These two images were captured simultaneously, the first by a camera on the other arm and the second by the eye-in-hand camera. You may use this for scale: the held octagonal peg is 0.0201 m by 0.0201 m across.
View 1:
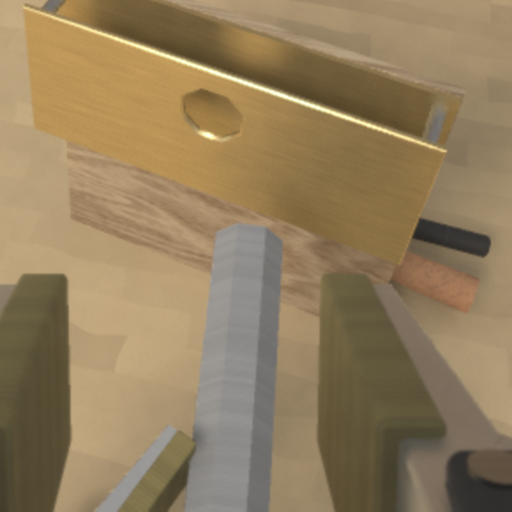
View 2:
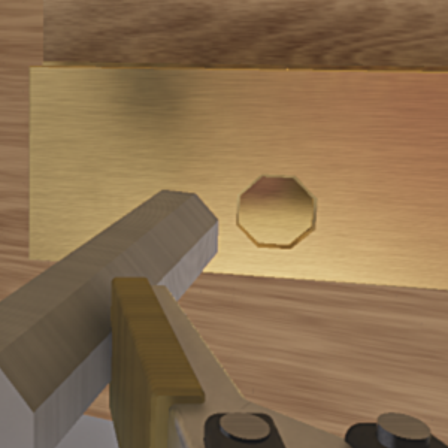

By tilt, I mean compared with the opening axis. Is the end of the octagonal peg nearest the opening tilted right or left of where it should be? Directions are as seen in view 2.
right
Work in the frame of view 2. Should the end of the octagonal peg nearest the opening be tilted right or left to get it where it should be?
left
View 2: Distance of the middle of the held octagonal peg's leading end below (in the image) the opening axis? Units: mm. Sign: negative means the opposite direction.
-4.3
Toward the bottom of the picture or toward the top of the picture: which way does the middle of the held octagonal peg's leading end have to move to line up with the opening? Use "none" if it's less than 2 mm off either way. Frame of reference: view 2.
Down
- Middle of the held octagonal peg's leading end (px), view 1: [248, 244]
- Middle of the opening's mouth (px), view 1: [211, 115]
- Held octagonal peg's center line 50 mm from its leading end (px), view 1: [235, 401]
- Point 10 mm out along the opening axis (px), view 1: [200, 136]
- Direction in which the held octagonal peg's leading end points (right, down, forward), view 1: [0.11, -0.71, 0.70]
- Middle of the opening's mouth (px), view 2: [276, 212]
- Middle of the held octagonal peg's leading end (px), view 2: [177, 230]
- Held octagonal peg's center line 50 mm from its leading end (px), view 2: [99, 301]
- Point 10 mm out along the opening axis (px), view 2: [280, 221]
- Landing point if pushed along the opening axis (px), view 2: [178, 192]
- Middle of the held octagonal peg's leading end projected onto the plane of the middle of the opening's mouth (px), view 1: [290, 152]
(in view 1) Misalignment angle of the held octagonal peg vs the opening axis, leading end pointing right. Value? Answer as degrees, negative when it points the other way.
-16
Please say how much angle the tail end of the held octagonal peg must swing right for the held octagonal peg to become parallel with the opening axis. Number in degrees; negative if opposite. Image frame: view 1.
-16
